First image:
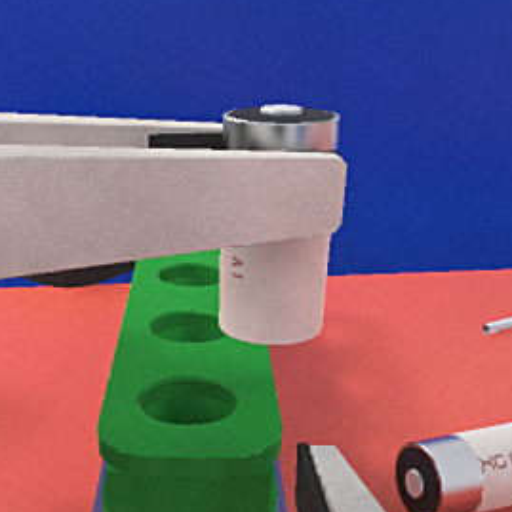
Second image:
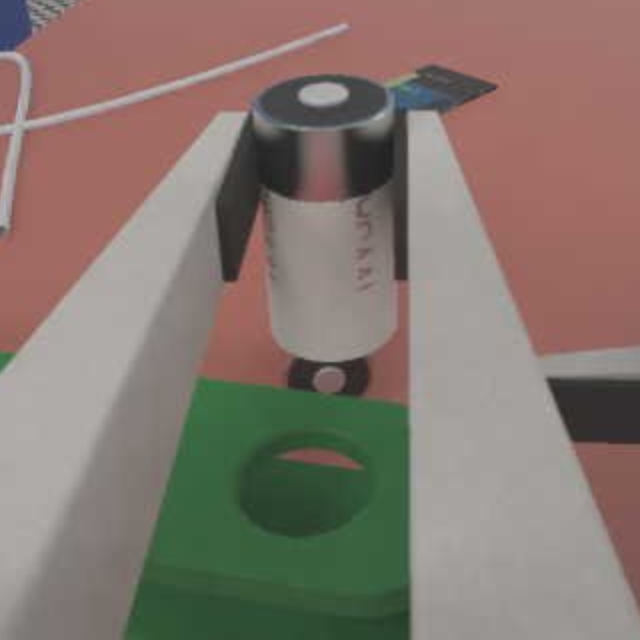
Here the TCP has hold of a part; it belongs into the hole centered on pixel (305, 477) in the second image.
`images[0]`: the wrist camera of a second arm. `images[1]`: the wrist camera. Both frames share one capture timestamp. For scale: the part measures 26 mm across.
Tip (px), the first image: x=270, y=325
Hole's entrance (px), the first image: x=188, y=399
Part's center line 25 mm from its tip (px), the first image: x=275, y=227
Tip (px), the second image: x=334, y=321
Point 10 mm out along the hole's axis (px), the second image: x=303, y=437
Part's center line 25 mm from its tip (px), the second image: x=329, y=216
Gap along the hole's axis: 2.17 cm
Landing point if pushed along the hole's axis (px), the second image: x=337, y=404
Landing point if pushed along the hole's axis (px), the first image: x=266, y=401

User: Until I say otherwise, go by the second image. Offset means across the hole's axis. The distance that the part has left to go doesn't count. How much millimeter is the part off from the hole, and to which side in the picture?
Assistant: 7.2 mm to the right

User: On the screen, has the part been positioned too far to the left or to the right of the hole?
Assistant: It has been positioned too far to the right.

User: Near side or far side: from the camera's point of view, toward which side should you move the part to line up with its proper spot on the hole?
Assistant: Near side

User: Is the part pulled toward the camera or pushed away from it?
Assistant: pushed

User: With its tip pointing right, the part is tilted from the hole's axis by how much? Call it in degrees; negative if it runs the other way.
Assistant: +0.5
